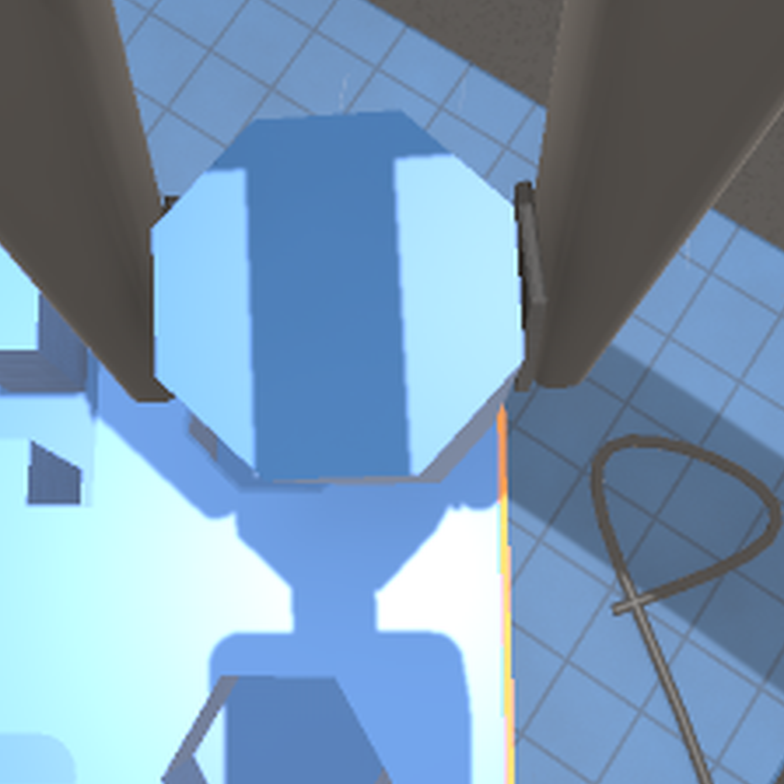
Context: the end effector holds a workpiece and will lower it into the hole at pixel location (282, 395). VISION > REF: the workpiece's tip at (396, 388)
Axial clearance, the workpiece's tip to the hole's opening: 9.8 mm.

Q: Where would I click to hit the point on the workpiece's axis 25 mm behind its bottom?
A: (390, 378)

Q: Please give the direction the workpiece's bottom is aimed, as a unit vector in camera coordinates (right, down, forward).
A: [0.12, 0.15, 0.98]

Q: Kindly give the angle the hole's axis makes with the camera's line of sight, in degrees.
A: 10.1

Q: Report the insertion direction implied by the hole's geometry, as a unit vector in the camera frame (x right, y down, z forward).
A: [0.05, 0.25, 0.97]

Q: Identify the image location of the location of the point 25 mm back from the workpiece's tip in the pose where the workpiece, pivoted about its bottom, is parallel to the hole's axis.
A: (399, 364)

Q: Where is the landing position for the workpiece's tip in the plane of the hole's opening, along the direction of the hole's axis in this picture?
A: (395, 396)

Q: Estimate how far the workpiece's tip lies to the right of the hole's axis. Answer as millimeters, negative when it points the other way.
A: +23.1

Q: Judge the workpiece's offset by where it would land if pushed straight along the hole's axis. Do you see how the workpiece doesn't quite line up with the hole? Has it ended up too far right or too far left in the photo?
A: It's ended up too far right.

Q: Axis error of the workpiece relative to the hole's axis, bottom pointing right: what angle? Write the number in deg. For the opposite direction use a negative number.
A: +4.1

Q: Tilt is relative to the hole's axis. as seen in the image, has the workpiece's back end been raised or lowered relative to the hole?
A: it's been lowered.

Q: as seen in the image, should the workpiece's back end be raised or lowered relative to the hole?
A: it should be raised.

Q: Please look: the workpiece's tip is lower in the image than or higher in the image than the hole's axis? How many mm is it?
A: 0.5 mm lower

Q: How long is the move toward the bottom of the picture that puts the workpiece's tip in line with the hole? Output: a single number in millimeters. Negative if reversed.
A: -0.5
